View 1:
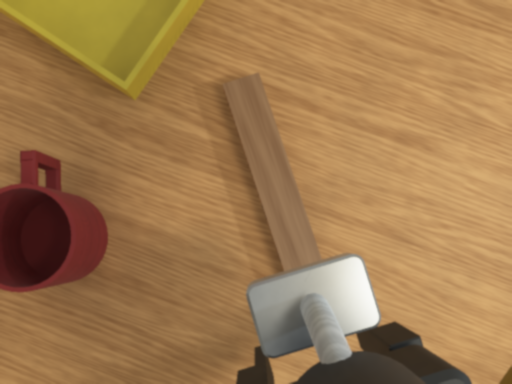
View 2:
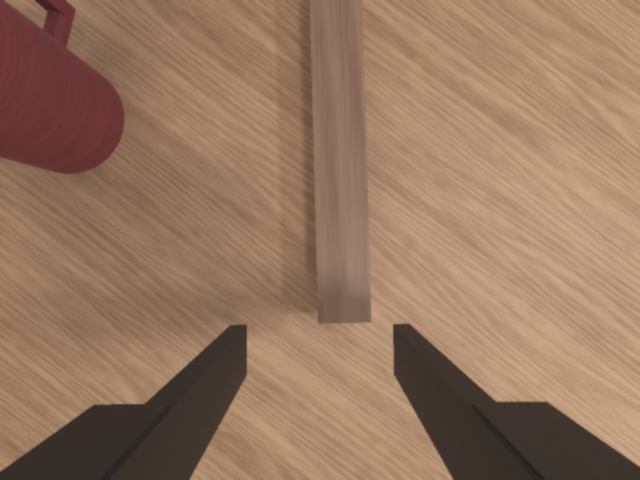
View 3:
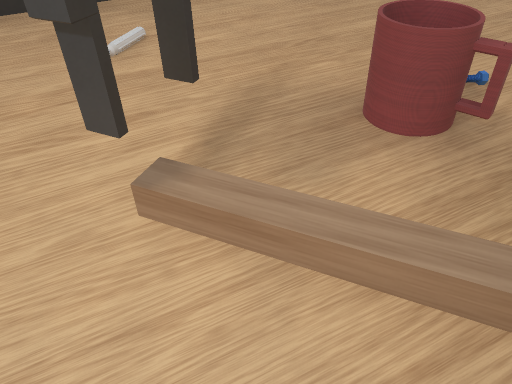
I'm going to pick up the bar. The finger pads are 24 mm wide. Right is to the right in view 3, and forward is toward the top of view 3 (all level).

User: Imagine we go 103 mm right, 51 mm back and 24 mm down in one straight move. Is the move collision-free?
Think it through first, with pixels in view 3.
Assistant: Path of the gripper's tip: (148, 102) to (315, 178)
Height above the table: 70 mm to 46 mm
Nothing is in the way.
Answer: Yes.
